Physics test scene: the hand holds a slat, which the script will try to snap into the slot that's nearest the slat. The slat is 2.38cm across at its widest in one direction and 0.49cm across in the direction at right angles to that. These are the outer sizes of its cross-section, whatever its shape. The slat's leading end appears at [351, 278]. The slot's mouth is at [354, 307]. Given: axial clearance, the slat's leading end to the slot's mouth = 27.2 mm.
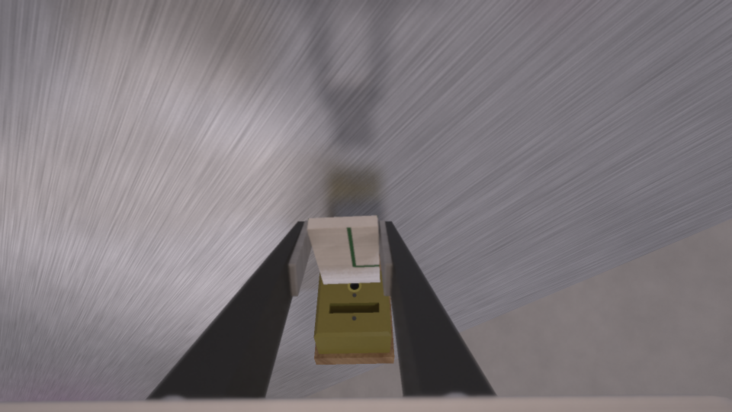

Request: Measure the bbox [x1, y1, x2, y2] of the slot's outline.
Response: [329, 302, 379, 313]
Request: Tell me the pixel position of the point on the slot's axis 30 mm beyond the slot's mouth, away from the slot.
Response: [351, 274]
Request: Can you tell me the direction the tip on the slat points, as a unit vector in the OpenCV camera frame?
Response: [0.05, 0.64, 0.77]
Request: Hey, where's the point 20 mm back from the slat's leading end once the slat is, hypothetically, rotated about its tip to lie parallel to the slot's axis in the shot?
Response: [349, 250]
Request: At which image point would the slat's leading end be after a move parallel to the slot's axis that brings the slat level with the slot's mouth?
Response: [354, 307]
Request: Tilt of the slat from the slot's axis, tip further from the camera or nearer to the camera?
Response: further
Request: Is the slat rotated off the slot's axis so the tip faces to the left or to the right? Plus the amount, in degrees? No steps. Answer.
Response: 2 degrees right
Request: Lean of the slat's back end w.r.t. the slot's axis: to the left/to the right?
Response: left
